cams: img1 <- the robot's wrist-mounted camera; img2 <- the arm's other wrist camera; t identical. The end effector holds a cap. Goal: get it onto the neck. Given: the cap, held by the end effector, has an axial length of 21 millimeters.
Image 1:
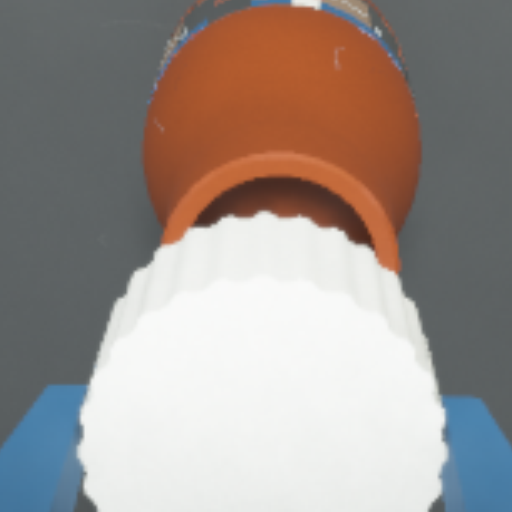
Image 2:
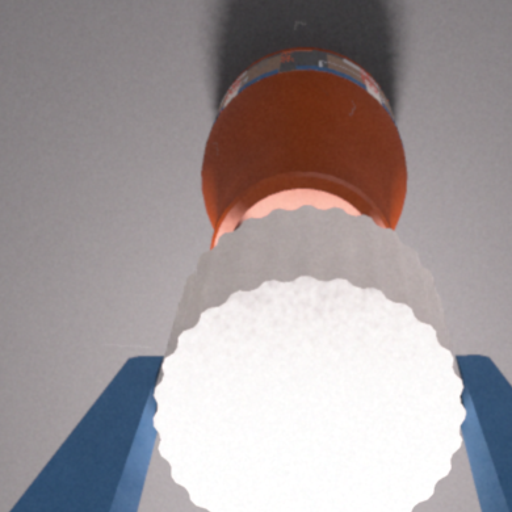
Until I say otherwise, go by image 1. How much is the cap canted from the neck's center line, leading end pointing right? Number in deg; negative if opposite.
0
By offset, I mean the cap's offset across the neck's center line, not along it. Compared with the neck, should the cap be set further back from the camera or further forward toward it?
Further forward
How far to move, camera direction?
1.1 mm toward the camera.
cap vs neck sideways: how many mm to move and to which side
1.2 mm, right
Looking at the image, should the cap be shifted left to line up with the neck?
No
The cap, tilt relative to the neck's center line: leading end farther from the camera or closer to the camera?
farther
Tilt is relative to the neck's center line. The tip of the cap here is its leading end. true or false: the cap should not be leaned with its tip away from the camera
true
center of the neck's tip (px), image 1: (279, 271)
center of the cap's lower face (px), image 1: (265, 373)
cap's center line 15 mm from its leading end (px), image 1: (263, 429)
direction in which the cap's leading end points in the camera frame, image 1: [-0.01, -0.41, 0.91]
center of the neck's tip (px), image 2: (302, 262)
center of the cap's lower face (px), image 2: (310, 329)
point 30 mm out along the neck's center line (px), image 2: (301, 347)
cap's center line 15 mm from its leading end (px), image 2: (310, 390)
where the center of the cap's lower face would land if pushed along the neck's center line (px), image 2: (310, 256)
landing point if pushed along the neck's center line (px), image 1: (269, 279)
